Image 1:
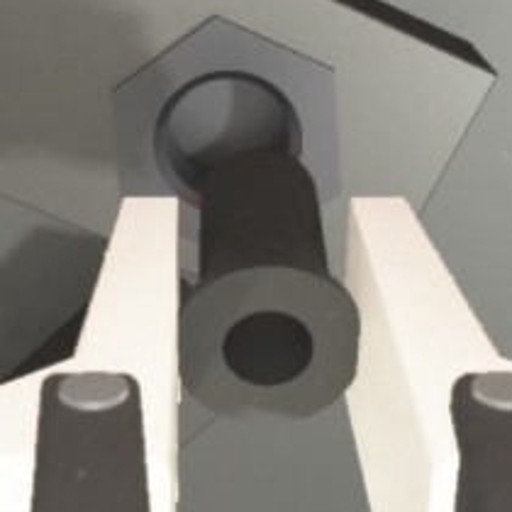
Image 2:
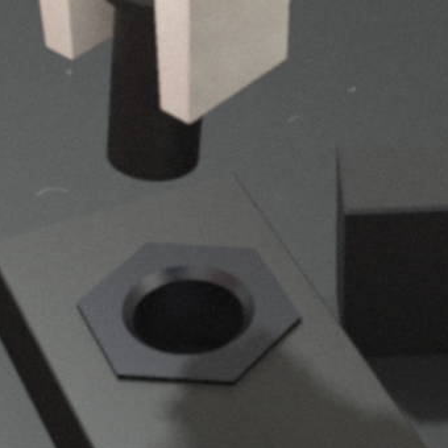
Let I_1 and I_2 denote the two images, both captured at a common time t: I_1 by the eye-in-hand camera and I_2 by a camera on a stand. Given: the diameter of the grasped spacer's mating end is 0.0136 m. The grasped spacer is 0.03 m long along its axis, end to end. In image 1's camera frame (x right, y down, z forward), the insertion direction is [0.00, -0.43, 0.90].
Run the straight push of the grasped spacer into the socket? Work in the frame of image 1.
Not yet. Swing the grasped spacer's rear end 7.6° towards the camera, pivoting on its tip. Shift the grasped spacer 3 mm left and 3 mm away from the camera. Then push it straight in.

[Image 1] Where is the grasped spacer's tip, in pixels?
(258, 201)

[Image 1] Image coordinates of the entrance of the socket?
(227, 144)

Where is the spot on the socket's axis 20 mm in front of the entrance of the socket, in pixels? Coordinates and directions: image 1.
(231, 193)

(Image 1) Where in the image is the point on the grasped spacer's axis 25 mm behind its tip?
(266, 321)

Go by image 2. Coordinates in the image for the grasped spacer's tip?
(152, 155)

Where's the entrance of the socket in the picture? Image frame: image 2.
(188, 309)

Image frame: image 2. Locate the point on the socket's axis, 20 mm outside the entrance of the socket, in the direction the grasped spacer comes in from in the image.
(183, 209)

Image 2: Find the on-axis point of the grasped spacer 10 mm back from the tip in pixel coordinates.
(156, 97)

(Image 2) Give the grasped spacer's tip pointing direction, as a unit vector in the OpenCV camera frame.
[-0.08, 0.83, 0.55]

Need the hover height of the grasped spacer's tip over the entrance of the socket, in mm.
31 mm

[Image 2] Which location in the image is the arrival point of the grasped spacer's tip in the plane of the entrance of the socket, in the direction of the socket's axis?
(162, 310)

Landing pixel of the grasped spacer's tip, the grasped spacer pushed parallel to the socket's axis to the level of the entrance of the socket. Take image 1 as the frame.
(248, 124)
